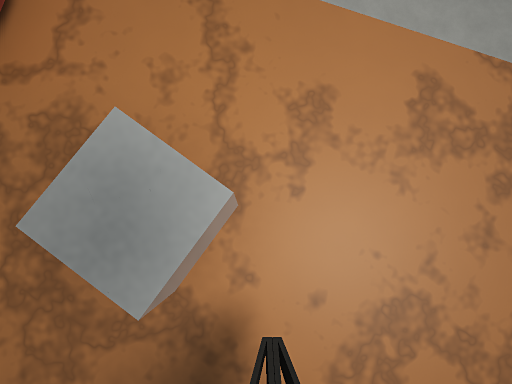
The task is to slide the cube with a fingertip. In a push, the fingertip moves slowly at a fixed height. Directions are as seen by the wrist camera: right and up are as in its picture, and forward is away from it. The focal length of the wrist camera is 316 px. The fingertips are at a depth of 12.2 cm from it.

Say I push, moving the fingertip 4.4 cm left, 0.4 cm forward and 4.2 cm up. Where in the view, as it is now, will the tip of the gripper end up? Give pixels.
[162, 234]

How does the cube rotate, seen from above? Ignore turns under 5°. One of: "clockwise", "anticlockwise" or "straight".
straight
